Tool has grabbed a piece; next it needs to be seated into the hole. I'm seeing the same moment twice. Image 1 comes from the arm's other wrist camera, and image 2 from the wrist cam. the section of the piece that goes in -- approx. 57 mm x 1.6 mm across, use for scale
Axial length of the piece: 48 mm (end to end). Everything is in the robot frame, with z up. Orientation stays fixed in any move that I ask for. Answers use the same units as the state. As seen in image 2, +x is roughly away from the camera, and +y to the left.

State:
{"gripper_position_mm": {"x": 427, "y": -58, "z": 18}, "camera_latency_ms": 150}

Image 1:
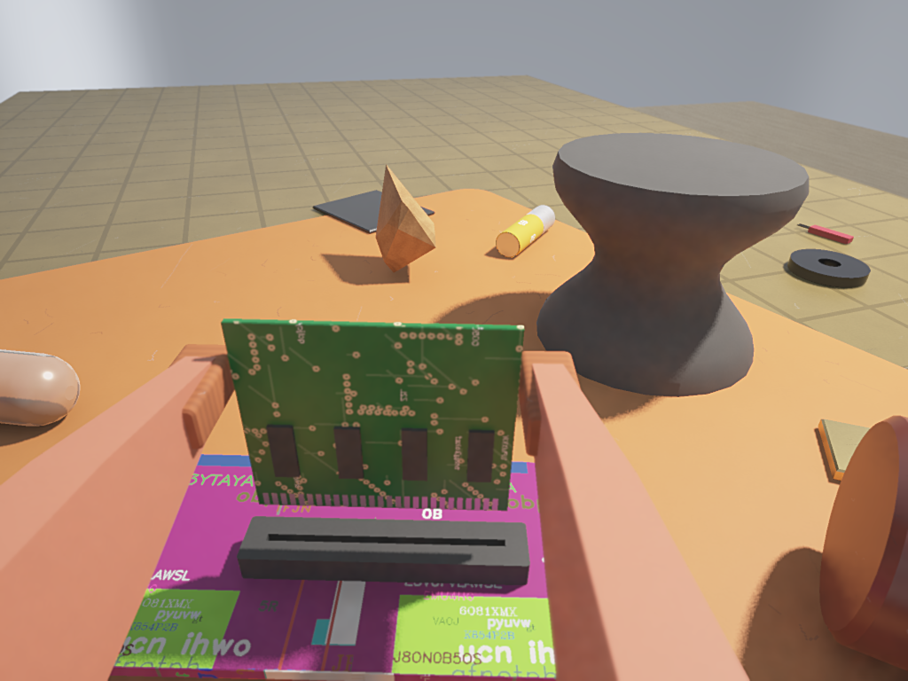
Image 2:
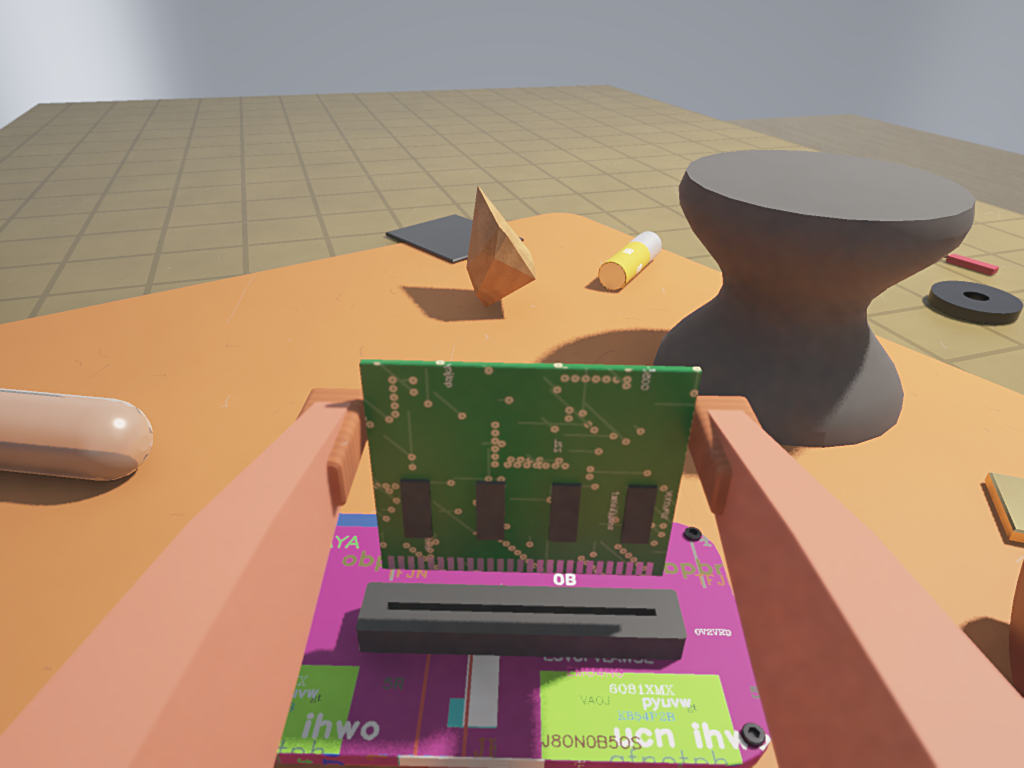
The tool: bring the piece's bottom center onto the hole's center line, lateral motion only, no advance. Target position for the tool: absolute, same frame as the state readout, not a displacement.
{"x": 427, "y": -58, "z": 18}

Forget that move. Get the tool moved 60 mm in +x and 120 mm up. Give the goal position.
{"x": 487, "y": -58, "z": 138}
